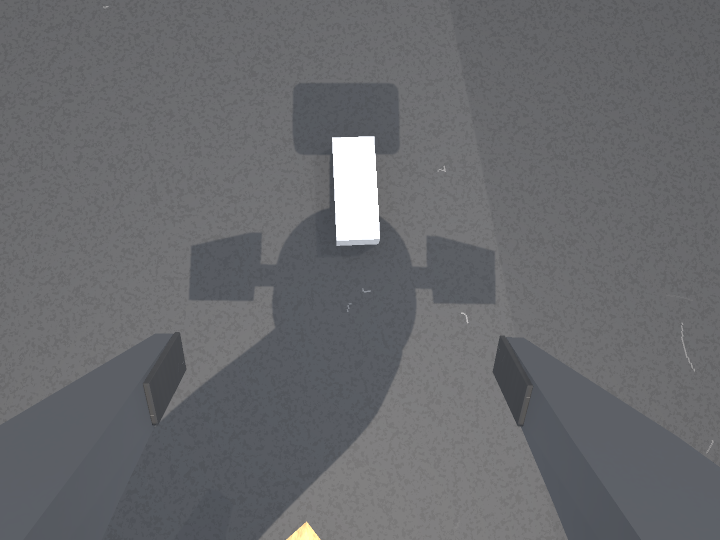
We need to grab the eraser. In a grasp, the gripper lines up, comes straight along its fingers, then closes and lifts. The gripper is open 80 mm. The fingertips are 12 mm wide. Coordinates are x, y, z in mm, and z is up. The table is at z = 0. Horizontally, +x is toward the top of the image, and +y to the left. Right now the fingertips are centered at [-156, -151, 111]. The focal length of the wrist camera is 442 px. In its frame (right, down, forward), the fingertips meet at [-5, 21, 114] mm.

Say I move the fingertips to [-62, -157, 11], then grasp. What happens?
It's held firmly, and lifts cleanly.

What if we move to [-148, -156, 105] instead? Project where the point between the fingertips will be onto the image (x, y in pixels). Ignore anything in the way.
[359, 320]

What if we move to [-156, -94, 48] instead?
[197, 348]
